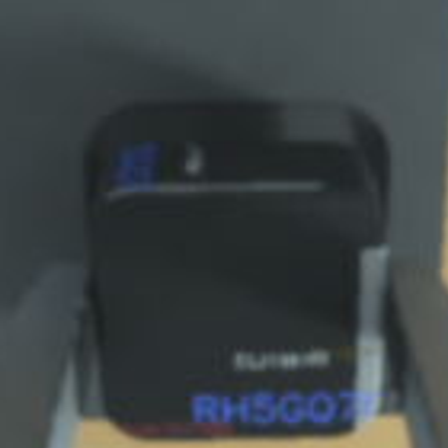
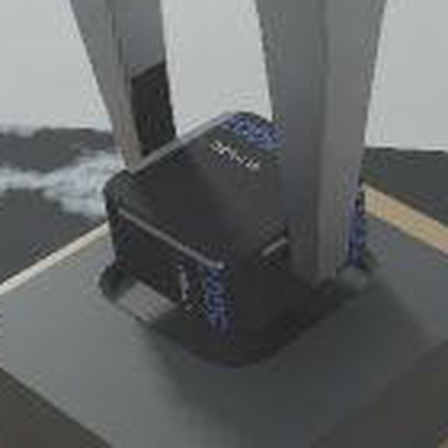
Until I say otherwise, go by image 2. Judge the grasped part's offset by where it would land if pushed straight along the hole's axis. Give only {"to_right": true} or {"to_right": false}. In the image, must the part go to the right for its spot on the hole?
{"to_right": false}

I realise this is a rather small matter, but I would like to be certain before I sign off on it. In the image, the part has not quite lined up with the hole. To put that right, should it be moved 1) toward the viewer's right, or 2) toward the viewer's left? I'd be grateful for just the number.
2

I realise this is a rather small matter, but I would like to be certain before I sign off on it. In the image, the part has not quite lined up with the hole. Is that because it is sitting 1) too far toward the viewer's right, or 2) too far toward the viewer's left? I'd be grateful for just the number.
1
